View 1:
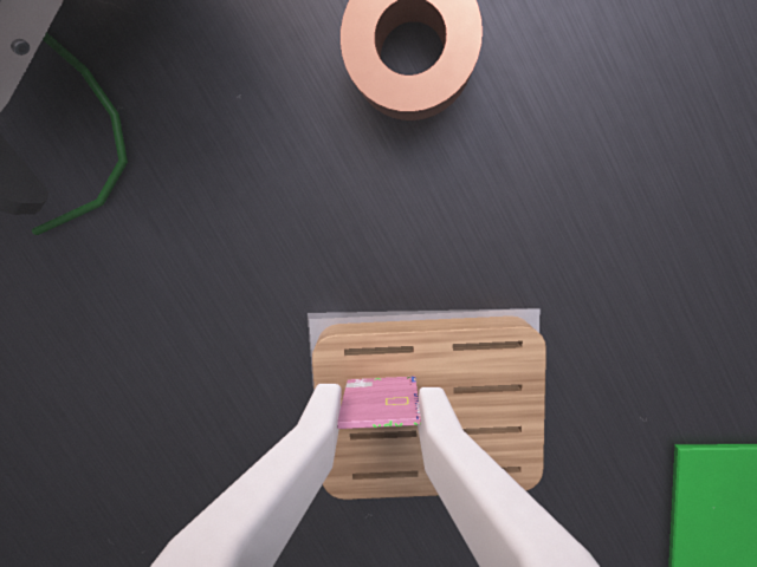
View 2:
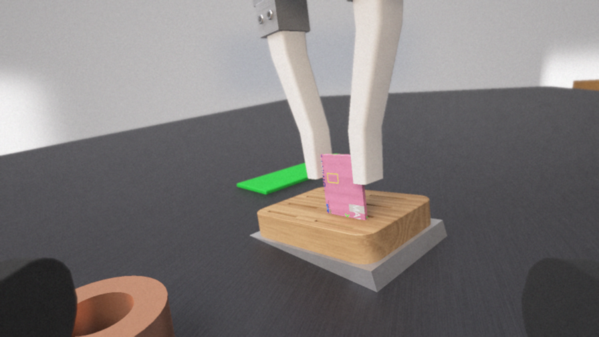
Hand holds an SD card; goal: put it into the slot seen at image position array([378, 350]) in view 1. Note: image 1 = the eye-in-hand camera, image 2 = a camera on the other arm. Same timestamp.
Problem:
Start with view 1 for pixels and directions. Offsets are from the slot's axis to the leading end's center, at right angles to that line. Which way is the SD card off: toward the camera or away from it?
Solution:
Away from the camera, 10.9 mm.
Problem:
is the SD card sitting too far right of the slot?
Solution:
yes
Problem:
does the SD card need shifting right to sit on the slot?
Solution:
no
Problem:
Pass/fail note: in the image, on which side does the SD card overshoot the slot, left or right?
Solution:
Right
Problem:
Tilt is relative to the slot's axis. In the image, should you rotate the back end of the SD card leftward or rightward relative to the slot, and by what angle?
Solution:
Rightward, 2°
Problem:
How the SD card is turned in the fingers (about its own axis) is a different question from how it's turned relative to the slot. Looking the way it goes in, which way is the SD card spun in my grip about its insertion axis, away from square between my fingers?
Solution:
Counterclockwise
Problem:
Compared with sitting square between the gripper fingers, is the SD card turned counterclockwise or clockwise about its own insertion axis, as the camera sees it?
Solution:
Counterclockwise
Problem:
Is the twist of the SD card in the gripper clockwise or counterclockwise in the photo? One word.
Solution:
counterclockwise
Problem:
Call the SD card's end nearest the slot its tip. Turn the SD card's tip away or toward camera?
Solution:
toward
